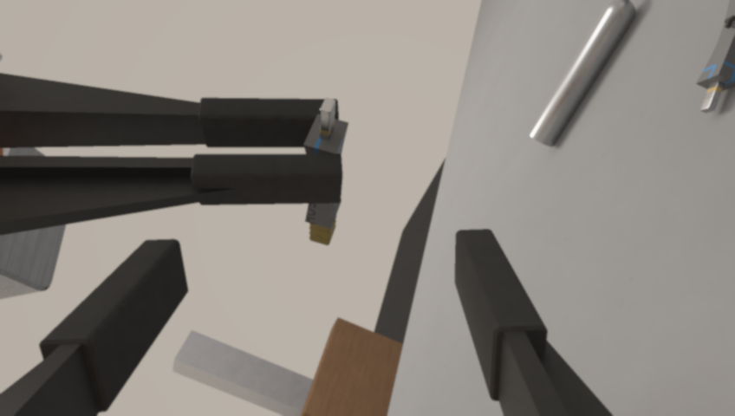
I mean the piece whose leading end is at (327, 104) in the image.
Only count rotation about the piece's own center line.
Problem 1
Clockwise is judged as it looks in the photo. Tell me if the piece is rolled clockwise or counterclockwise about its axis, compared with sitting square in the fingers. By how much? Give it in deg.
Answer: clockwise, 20°
